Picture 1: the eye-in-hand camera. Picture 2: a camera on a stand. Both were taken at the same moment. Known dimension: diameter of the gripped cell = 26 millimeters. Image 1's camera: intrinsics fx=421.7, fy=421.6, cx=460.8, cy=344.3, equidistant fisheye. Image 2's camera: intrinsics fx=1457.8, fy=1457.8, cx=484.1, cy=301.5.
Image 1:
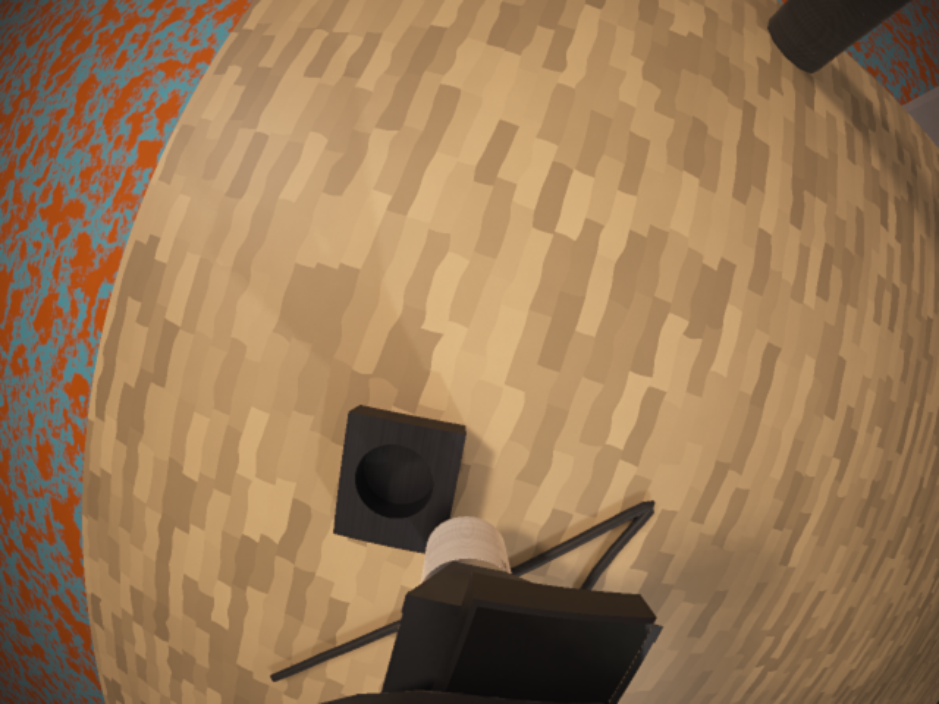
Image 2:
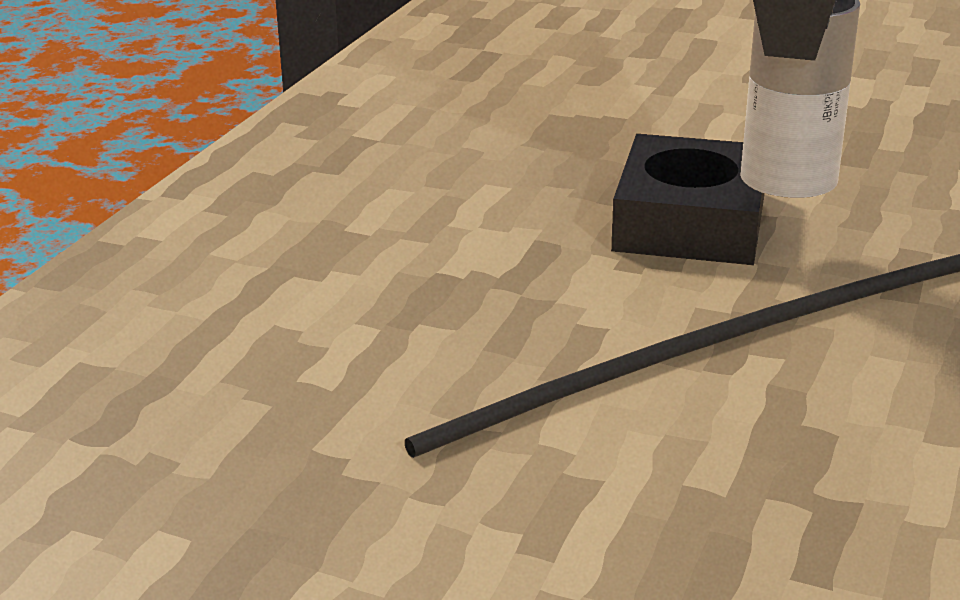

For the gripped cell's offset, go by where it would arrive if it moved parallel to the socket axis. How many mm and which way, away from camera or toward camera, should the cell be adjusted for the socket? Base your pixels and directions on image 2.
18 mm away from the camera.
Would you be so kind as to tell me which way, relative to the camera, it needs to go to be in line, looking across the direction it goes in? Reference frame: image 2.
Away from the camera
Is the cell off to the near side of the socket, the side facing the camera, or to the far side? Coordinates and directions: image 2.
near
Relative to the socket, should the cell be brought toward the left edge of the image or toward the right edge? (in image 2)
It should be brought toward the left edge.
